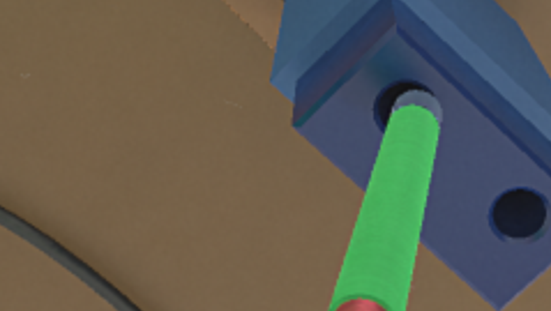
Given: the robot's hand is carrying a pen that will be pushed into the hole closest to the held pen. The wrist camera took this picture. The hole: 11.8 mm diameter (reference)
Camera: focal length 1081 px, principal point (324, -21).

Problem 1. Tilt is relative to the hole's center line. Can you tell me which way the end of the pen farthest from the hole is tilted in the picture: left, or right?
Left
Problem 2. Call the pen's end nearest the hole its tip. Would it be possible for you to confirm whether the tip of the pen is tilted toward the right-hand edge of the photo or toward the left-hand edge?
It is tilted toward the right-hand edge.
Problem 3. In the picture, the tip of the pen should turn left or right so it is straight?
left
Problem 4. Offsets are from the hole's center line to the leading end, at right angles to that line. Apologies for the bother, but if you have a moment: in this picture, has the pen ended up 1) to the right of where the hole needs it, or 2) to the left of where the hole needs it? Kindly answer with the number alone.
1
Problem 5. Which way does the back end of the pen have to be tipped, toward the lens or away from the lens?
Away from the lens
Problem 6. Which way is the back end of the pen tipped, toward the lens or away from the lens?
Toward the lens
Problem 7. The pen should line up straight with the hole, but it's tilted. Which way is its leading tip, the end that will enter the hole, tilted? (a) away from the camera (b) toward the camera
a
